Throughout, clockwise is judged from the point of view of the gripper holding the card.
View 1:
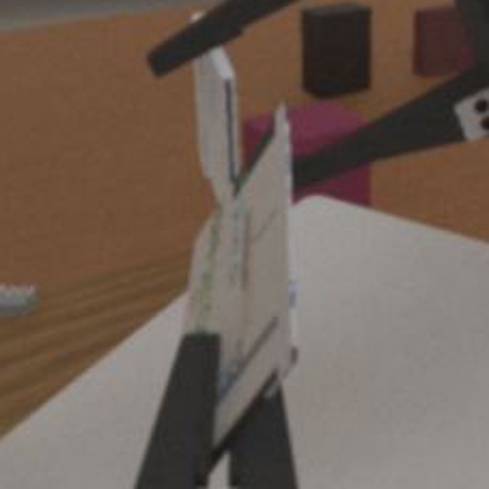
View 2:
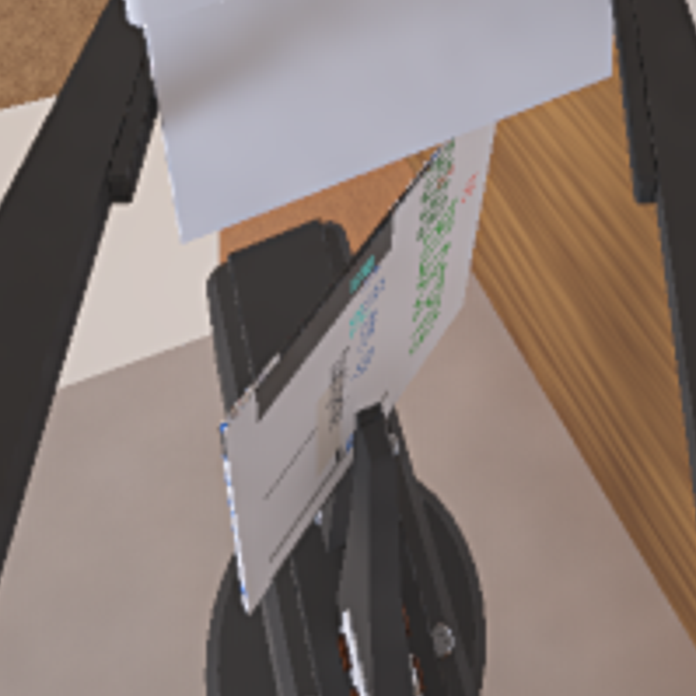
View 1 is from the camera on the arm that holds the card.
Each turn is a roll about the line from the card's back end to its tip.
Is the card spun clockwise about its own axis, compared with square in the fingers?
yes
